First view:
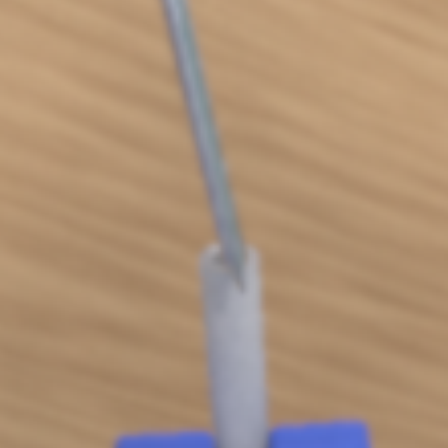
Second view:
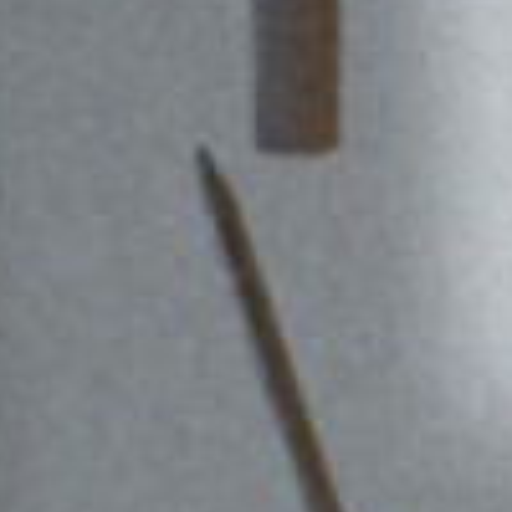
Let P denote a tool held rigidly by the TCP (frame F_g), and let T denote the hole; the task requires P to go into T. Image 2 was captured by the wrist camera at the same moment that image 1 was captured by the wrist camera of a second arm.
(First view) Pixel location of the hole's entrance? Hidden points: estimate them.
(228, 257)
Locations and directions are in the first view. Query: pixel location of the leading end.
(244, 293)
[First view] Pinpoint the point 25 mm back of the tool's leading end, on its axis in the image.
(180, 29)
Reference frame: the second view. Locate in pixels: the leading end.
(200, 145)
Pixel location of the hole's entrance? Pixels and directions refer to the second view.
(297, 146)
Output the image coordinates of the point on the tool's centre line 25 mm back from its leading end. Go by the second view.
(316, 489)
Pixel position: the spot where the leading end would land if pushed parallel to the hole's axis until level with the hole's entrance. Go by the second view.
(200, 142)
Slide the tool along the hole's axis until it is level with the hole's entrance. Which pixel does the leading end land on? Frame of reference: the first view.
(244, 295)
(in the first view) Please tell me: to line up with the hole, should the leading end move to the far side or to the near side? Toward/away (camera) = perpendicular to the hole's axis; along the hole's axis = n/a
Far side
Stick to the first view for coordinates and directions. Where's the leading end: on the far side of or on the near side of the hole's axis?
Near side
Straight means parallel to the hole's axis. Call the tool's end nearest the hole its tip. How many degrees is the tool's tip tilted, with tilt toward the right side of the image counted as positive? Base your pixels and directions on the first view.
10°
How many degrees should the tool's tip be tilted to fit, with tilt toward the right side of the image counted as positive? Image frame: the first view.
-10°
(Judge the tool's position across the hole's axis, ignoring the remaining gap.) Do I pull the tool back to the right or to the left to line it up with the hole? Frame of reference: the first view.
left
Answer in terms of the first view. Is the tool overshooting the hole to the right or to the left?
right
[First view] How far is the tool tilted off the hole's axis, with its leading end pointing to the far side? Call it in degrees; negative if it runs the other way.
-18
